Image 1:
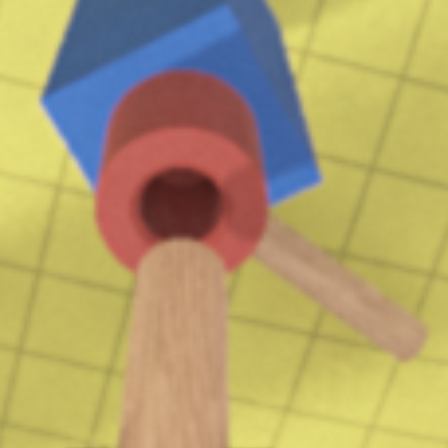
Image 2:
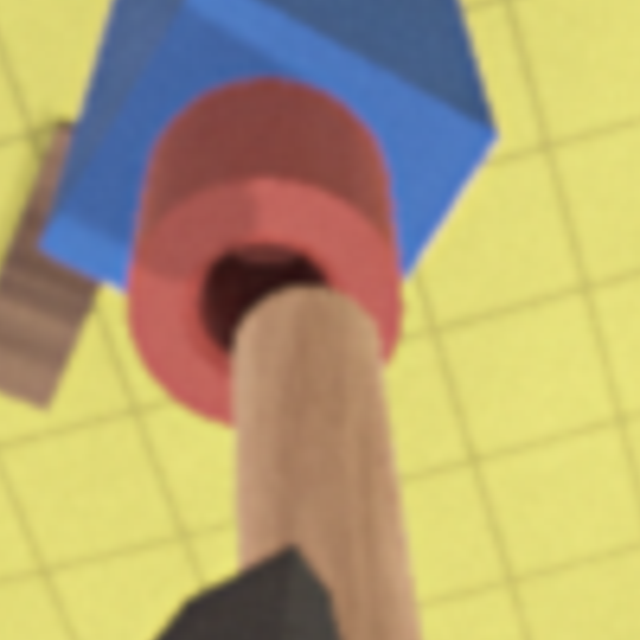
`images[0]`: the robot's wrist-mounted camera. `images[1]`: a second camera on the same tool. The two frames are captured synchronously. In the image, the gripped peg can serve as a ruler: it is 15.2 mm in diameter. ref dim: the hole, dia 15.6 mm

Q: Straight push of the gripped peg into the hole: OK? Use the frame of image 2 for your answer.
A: Not yet. Shift the gripped peg 5 mm left and 3 mm away from the camera. Then slide it straight in.
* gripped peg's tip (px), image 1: (181, 279)
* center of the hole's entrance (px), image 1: (181, 209)
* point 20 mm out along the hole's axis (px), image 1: (180, 258)
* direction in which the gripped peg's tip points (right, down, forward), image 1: [0.04, -0.36, 0.93]
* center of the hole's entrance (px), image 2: (264, 310)
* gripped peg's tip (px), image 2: (307, 353)
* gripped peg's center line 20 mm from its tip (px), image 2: (315, 448)
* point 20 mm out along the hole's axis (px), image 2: (263, 393)
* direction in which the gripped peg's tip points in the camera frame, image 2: [-0.04, -0.34, 0.94]
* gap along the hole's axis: 17 mm
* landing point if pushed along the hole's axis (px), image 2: (306, 285)
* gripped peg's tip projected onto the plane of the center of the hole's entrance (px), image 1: (182, 237)
